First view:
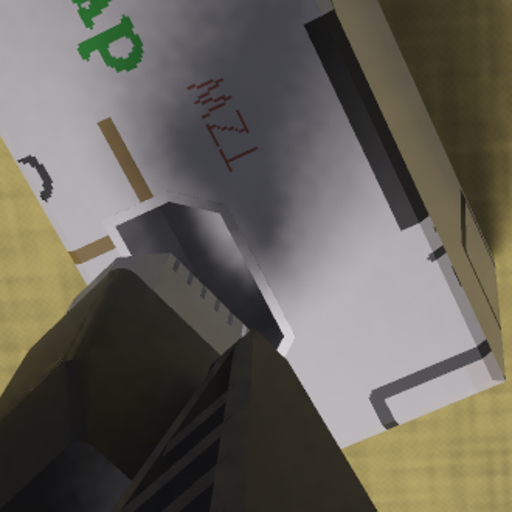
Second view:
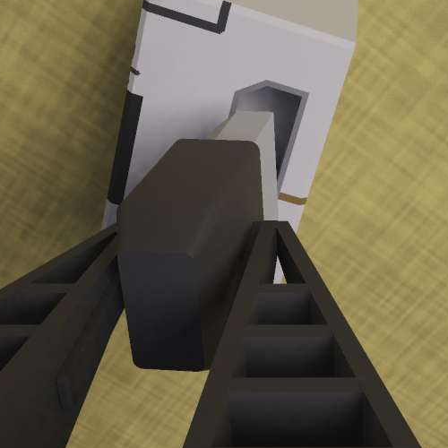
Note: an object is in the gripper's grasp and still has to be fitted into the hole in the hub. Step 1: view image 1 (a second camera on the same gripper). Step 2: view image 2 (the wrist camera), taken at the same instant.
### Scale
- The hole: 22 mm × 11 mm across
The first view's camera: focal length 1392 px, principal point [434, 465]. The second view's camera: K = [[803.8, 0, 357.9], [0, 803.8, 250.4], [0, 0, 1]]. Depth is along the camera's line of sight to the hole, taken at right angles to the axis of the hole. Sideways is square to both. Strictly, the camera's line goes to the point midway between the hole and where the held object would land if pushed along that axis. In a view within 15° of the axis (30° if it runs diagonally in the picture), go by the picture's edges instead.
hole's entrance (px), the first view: [208, 295]
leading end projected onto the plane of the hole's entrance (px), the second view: [256, 141]
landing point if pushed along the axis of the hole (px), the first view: [211, 294]
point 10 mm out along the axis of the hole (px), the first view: [193, 326]
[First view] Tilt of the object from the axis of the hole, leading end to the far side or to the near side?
far side
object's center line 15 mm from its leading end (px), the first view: [173, 391]
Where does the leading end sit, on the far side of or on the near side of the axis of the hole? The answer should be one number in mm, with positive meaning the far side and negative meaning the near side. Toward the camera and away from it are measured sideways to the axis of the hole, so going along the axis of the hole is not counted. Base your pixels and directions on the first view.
-0.2
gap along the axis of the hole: 14.1 mm
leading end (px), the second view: [247, 170]
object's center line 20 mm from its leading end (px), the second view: [219, 217]
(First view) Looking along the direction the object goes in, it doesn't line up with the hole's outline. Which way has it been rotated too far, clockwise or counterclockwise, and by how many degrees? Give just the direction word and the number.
counterclockwise 18
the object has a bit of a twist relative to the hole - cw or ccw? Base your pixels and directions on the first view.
ccw
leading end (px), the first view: [189, 339]
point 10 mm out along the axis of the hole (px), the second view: [251, 161]
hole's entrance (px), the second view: [258, 141]
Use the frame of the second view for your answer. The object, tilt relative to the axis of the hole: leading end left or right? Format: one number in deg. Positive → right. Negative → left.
+5
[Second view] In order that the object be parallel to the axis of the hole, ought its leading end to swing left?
yes
